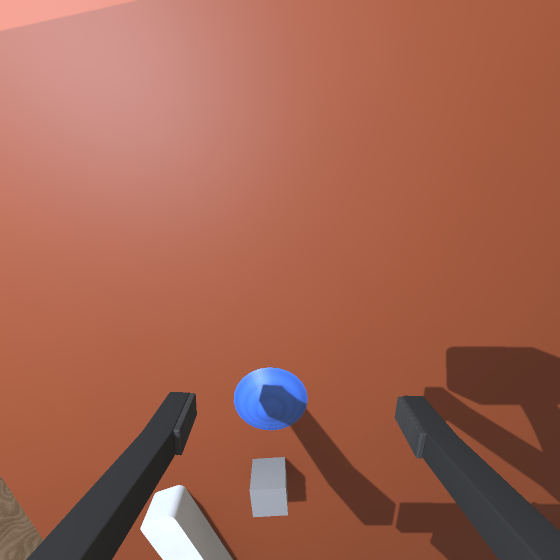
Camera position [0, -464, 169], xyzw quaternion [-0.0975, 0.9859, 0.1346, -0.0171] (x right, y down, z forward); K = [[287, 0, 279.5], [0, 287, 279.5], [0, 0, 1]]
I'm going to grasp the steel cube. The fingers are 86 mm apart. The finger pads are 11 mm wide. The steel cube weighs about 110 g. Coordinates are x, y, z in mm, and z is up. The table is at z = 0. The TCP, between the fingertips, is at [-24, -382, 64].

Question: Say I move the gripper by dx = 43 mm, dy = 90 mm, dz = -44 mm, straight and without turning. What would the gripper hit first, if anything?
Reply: Nothing

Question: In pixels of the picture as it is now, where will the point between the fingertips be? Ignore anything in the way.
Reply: [198, 462]
